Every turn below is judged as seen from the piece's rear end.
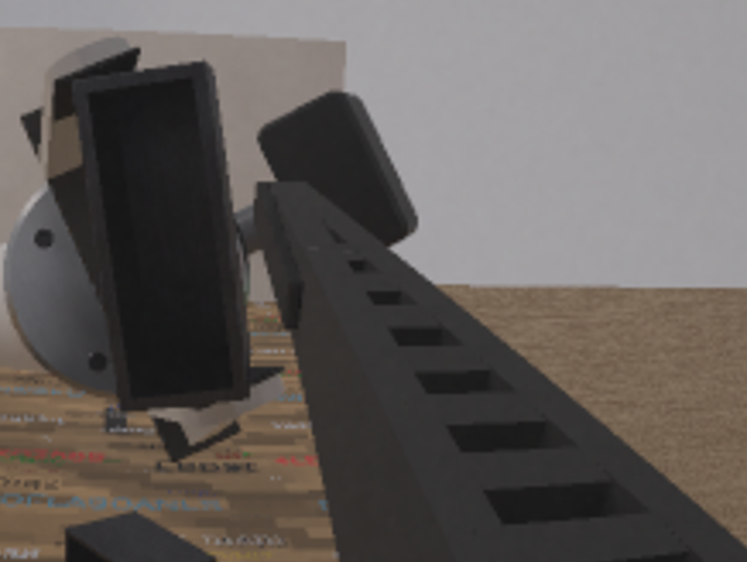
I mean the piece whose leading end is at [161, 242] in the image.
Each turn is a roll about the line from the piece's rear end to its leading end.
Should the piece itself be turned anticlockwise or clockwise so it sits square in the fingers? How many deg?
Clockwise, 17.5 degrees
